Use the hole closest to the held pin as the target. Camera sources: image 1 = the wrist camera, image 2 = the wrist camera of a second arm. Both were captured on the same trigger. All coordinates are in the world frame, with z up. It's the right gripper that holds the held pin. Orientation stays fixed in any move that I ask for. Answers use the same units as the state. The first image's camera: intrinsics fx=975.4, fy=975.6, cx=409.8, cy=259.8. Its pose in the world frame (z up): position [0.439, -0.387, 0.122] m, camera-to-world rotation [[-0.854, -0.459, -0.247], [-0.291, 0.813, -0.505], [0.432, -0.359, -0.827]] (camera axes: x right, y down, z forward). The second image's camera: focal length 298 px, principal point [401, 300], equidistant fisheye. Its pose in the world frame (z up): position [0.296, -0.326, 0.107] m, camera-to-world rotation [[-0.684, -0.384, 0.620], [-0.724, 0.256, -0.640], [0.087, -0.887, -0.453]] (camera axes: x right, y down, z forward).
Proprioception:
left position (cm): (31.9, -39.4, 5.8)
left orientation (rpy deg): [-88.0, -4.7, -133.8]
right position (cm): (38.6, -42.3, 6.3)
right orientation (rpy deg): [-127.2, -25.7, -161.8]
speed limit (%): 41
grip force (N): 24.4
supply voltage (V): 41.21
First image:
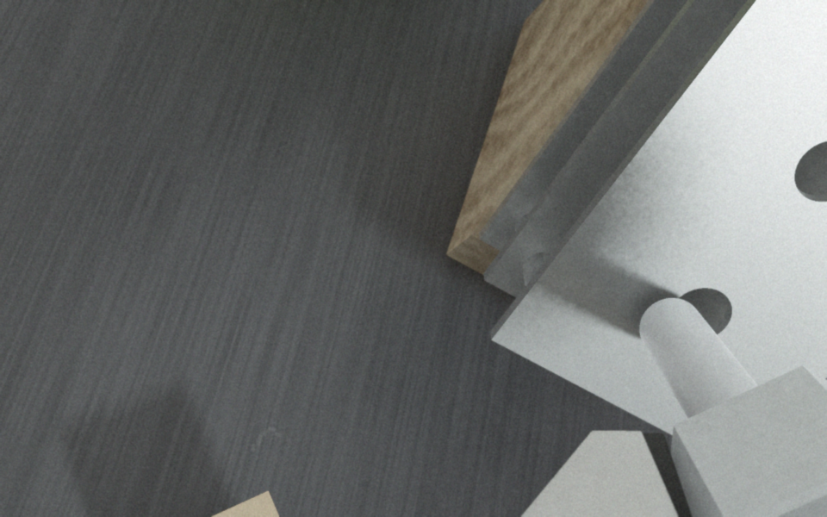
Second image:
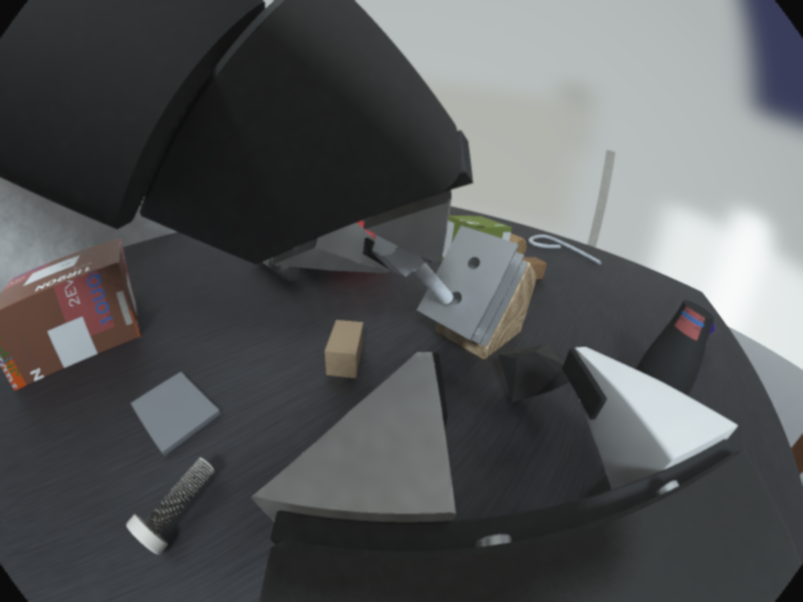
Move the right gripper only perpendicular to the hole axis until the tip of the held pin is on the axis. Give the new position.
(38.3, -42.4, 6.5)

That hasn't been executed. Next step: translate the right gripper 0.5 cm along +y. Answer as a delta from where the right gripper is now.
(0.0, 0.5, 0.0)

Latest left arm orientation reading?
[-88.0, -4.7, -133.8]
